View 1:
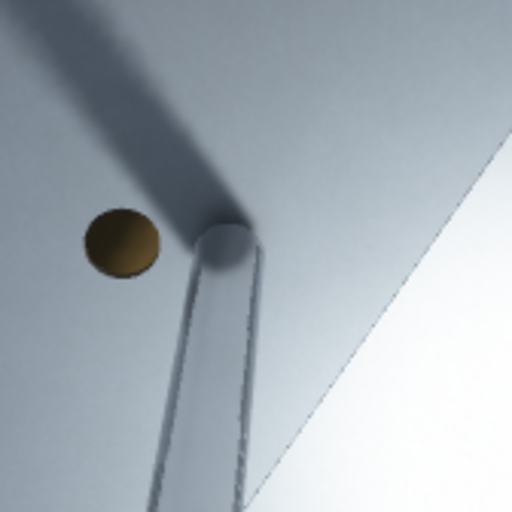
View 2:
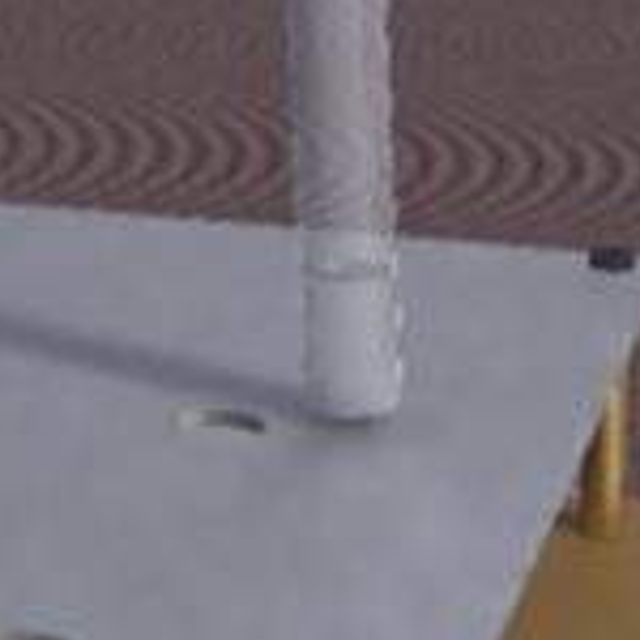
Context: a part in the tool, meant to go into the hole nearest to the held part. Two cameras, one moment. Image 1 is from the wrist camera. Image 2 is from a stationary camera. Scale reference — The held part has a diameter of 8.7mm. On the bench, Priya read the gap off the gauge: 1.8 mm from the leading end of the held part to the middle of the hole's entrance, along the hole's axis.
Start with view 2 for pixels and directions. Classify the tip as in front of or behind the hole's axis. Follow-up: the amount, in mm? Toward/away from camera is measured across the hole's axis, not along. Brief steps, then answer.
View 2: tip at (353, 399), hole at (214, 425)
View 1: tip at (229, 256), hole at (122, 243)
Let g be the gap along the axis, d the offset away from view 2's camera, and s the offset to the right in view 2
s ≈ 12.5 mm
In view 2 it looks 2.6 mm out along the axis: 0.96 g + 0.29 d - 0.01 s = 2.6
In view 1 it looks 0.7 mm out along the axis: 0.38 g - 0.9 d + 0.23 s = 0.7
Solving: g = 1.9 mm, d = 3.2 mm
So: behind, 3.2 mm
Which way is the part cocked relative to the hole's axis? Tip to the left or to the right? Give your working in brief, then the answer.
Tip at (353, 399)
30 mm back along its center line: (340, 81)
If it were straight, that would be at (364, 74)
The difference has a component of 24.6 px to the left
At about 11.18 px/mm, that's 24.6 / 11.18 = 2.2 mm
Its back end leans asin(2.2 / 30) = 4° that way, so its tip points to the right
So: right
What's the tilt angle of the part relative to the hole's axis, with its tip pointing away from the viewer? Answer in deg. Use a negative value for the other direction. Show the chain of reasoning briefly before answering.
If it were straight, the part would be seen about 73° from end-on
It's seen about 68° from end-on
Its back end leans 73 - 68 = 5° toward the viewer, so its tip points away from the viewer
So: +5
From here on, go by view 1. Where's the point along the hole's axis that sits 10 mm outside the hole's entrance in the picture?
(120, 276)
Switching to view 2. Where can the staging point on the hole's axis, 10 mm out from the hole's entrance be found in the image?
(217, 316)
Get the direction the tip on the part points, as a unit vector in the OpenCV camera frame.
[0.04, 0.98, 0.19]
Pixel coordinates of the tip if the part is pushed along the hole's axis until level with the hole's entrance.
(353, 419)
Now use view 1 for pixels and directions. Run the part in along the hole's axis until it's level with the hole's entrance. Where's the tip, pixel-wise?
(228, 250)
